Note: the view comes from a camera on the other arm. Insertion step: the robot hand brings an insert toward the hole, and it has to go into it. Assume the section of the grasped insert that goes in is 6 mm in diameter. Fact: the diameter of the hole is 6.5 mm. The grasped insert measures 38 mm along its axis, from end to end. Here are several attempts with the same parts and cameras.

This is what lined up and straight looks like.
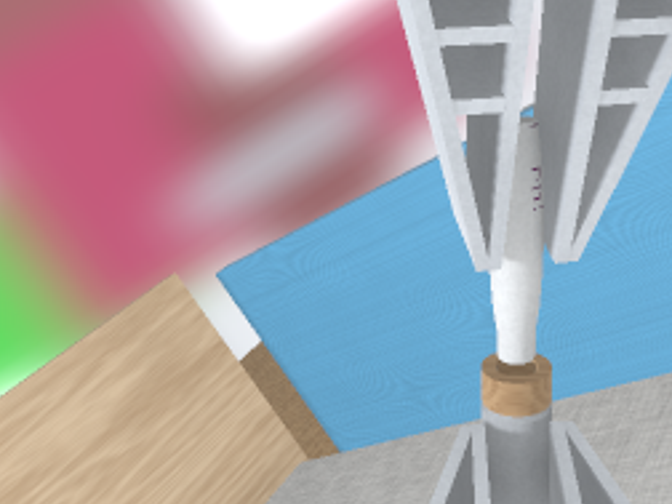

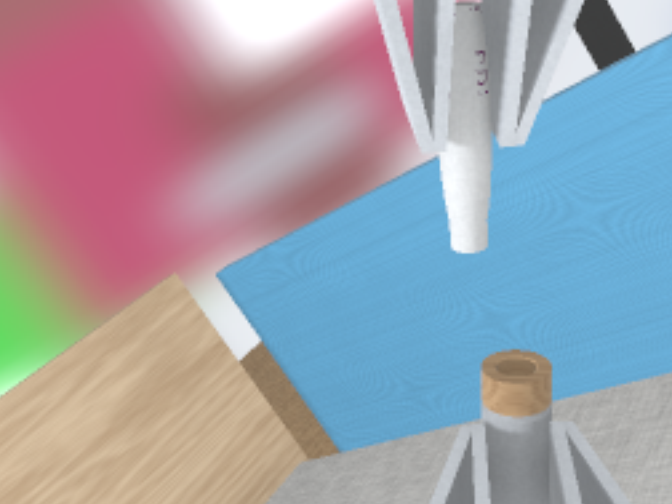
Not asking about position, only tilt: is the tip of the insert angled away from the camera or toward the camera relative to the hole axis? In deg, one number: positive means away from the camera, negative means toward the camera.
+2

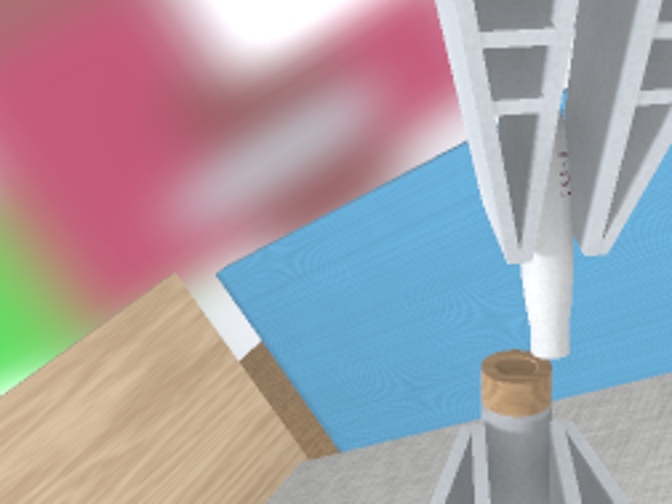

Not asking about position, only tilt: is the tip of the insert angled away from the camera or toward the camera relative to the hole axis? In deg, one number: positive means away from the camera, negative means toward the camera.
-9

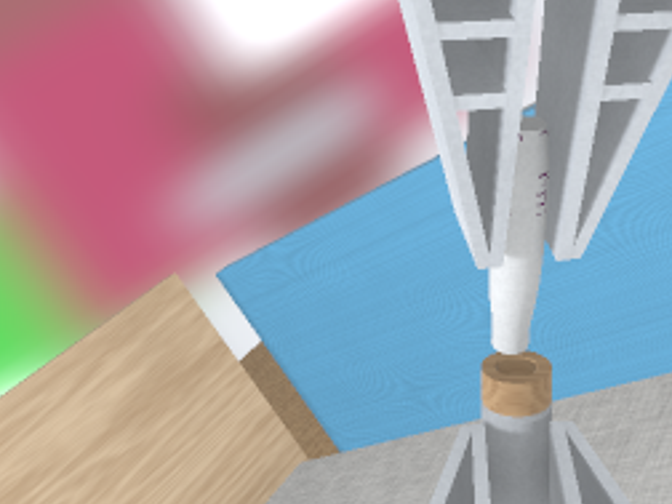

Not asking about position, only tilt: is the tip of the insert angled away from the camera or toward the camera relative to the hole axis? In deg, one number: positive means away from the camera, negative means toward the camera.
+10

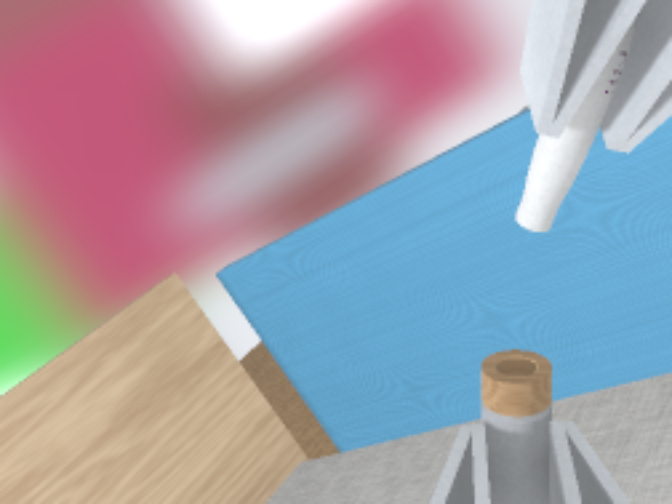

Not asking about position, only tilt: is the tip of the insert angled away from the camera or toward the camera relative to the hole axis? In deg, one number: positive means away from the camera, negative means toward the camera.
+7

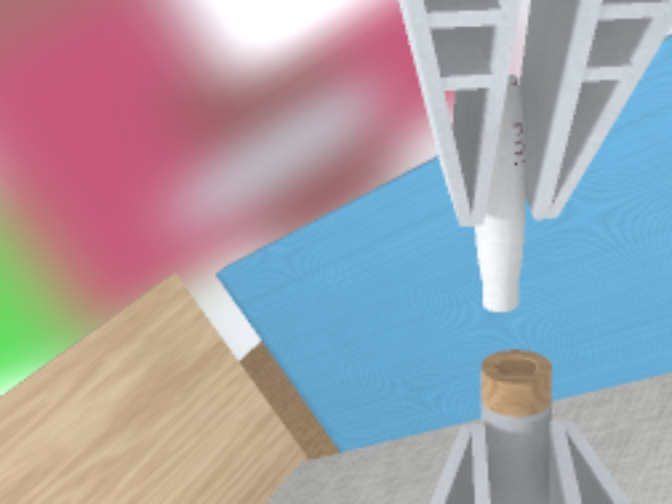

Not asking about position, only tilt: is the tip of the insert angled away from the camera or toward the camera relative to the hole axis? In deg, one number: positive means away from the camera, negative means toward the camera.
+2
